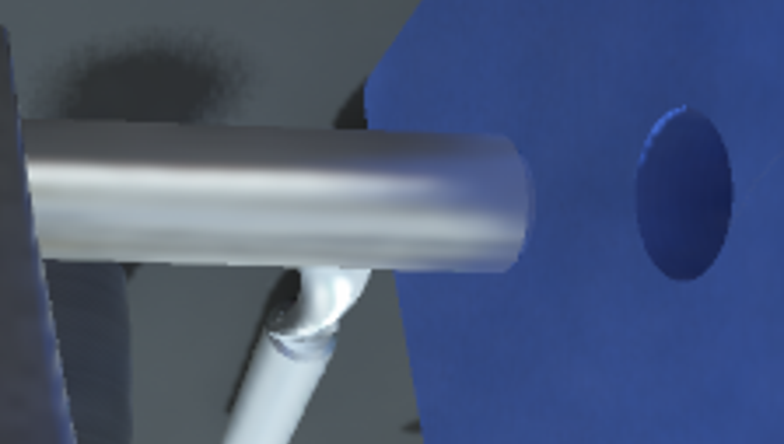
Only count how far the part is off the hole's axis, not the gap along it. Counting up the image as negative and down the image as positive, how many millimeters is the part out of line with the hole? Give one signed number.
+0.8 mm
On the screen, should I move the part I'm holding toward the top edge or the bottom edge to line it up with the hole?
top
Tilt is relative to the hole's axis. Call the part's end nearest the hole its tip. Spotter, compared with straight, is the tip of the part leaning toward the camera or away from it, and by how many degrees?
Toward the camera, 2°
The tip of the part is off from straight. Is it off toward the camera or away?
toward
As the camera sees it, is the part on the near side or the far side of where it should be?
the far side
